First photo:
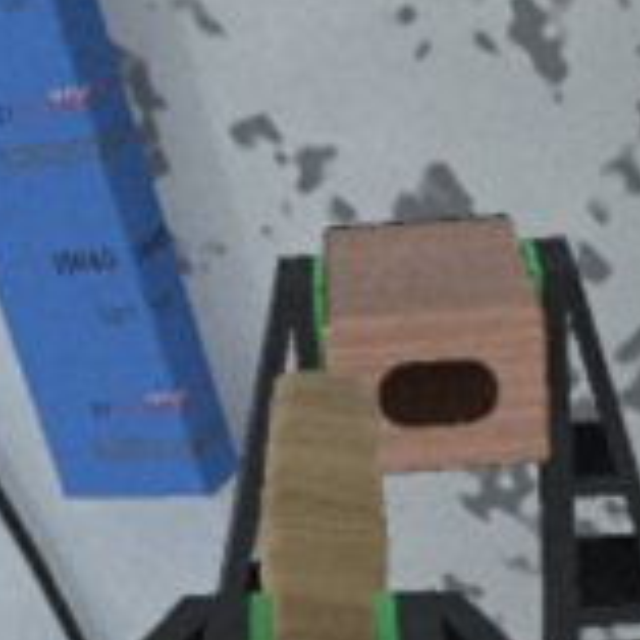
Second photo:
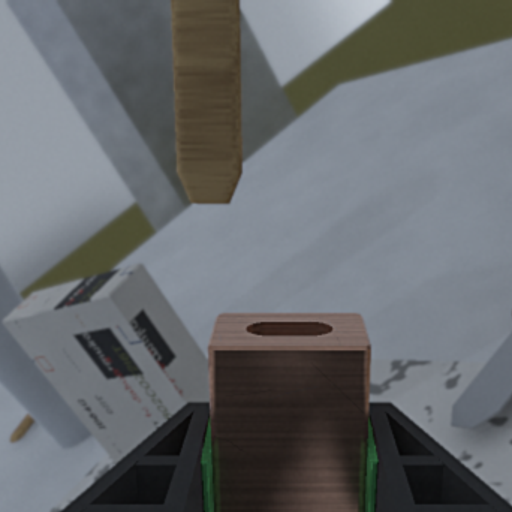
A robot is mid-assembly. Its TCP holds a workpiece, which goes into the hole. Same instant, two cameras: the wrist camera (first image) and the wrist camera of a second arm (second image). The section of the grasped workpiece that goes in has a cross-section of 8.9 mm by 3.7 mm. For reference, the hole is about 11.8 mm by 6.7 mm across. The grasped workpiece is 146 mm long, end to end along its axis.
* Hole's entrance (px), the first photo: (438,393)
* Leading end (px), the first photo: (323,384)
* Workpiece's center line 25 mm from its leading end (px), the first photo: (323,451)
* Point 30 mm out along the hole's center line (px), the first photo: (455,500)
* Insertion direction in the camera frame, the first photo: [-0.01, -0.40, 0.91]
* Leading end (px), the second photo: (210,203)
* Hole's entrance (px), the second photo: (289,328)
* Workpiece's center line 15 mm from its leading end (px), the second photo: (207,84)
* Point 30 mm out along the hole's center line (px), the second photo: (289,91)
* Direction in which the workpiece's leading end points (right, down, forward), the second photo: [0.00, 0.95, 0.32]
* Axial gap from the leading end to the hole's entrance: 15.6 mm
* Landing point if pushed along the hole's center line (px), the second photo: (214,315)
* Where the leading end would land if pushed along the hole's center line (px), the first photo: (322,336)
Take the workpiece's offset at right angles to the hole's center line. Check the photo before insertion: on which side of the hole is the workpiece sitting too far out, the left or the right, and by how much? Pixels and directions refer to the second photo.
The left, 10.4 mm
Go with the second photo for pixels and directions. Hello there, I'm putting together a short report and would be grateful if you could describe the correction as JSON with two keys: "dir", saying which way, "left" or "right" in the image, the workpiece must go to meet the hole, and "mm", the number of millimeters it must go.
{"dir": "right", "mm": 10.4}
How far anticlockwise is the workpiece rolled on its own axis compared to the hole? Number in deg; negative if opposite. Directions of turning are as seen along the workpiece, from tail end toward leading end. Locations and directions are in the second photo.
-10
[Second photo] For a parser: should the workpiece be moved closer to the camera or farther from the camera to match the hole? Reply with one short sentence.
It should be moved closer to the camera.
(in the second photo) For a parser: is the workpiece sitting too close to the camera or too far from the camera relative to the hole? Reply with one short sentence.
It is too far from the camera.
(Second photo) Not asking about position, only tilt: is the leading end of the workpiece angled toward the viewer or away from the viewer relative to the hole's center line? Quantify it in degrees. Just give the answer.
Toward, 5 degrees
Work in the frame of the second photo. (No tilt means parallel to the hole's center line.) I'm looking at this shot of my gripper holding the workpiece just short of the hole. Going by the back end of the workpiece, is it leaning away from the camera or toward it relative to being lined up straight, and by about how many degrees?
Away from the camera, 5°
